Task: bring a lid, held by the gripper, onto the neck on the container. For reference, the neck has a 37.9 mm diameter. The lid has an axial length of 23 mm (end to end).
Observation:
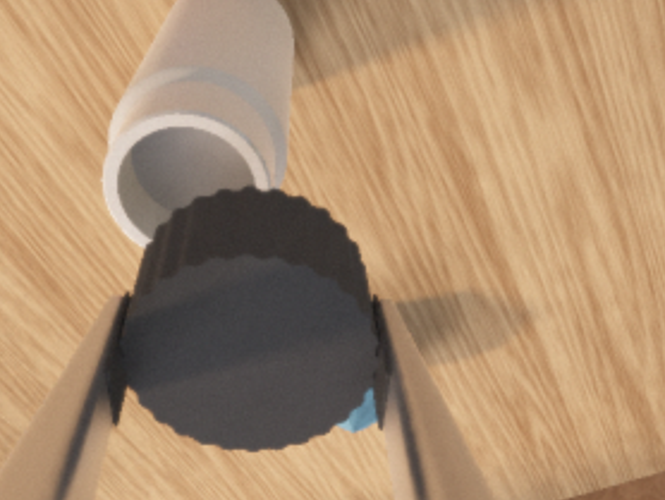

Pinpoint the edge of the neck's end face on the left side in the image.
[105, 175]

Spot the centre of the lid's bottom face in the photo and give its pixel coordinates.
[253, 287]

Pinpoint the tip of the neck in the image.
[186, 192]

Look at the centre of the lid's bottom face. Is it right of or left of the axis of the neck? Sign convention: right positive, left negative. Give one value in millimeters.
17.4

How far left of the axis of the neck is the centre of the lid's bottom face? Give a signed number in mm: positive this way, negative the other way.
-17.4

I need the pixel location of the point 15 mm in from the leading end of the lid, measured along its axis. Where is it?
[250, 334]

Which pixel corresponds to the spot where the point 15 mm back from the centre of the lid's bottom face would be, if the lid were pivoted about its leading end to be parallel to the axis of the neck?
[247, 334]

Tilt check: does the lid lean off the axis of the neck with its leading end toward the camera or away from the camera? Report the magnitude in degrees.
0°

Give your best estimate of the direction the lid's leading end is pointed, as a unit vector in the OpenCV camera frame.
[0.00, -0.60, 0.80]

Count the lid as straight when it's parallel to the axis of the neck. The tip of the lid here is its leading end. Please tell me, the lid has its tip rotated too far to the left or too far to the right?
Too far to the left.

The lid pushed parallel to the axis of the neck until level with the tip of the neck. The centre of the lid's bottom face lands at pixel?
[259, 226]

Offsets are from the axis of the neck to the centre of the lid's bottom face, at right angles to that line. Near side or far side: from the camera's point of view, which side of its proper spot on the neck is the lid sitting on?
Far side

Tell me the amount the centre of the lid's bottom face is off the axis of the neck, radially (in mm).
18.1
